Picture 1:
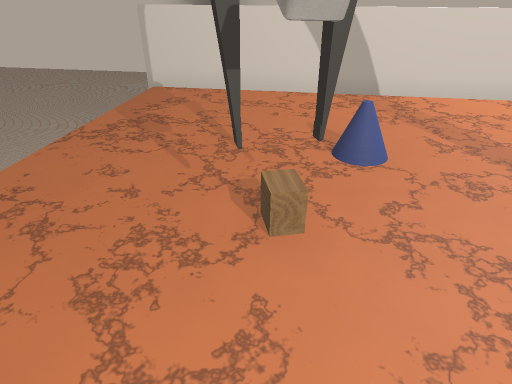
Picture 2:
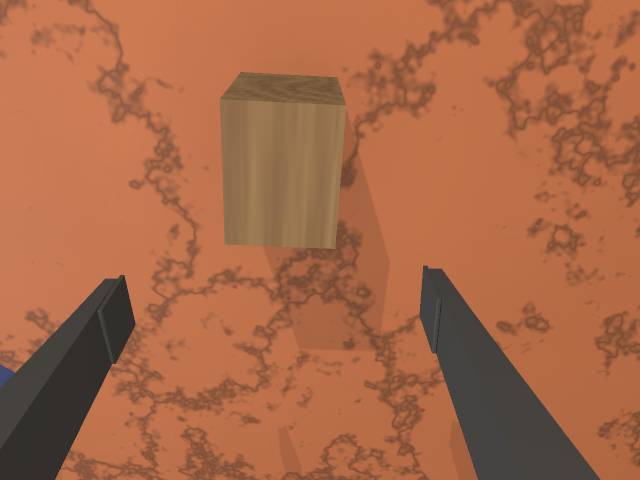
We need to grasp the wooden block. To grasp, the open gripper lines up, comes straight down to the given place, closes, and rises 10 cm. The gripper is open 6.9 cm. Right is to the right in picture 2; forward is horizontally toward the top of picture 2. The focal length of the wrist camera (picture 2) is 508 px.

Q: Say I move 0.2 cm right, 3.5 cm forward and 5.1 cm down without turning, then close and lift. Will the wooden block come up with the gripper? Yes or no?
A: Yes

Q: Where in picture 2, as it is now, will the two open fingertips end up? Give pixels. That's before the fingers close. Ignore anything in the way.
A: (170, 106) and (403, 99)
